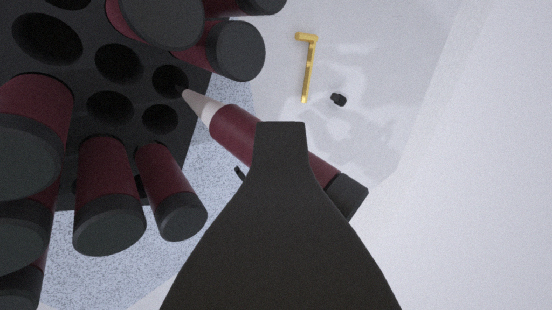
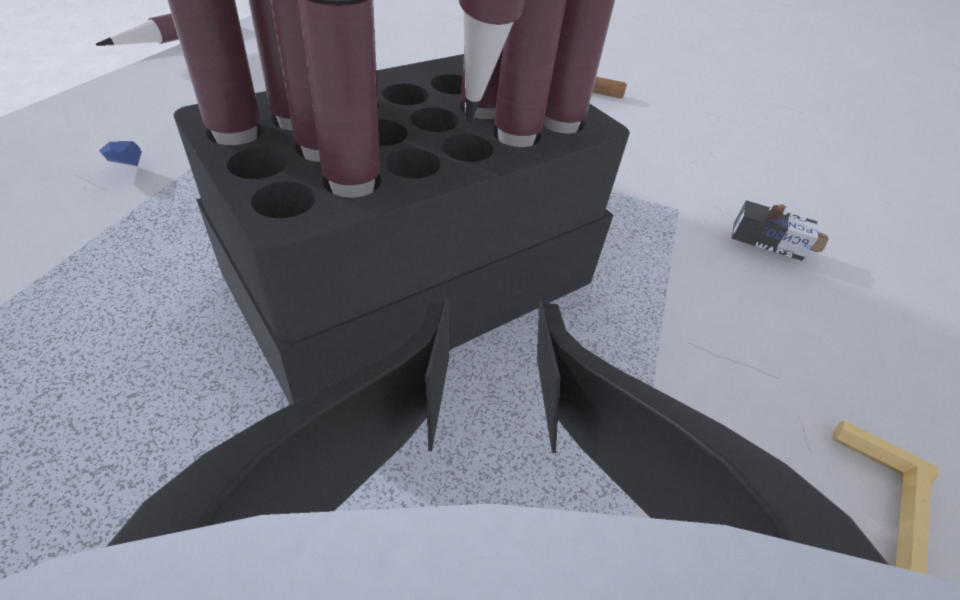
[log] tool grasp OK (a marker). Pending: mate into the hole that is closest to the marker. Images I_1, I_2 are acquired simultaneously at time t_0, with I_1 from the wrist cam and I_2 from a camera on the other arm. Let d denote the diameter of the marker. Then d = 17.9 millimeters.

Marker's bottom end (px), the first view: (176, 86)
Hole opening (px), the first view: (171, 82)
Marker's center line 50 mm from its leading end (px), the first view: (239, 131)
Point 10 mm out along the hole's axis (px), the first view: (176, 86)
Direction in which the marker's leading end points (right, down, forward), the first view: [-0.74, -0.52, 0.43]
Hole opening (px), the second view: (467, 147)
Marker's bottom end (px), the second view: (469, 120)
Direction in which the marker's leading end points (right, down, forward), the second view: [-0.16, 0.47, 0.87]
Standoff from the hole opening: 10.4 mm
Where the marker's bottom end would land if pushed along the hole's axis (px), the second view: (466, 147)
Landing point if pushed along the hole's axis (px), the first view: (170, 82)
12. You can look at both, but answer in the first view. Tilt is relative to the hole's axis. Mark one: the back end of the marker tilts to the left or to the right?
right
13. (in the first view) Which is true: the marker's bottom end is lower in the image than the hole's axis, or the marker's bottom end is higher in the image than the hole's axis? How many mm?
Lower, 0.1 mm
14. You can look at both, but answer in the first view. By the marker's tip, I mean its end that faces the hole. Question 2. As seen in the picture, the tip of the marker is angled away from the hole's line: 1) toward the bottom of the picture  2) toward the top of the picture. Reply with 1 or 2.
2
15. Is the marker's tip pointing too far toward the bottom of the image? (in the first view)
No
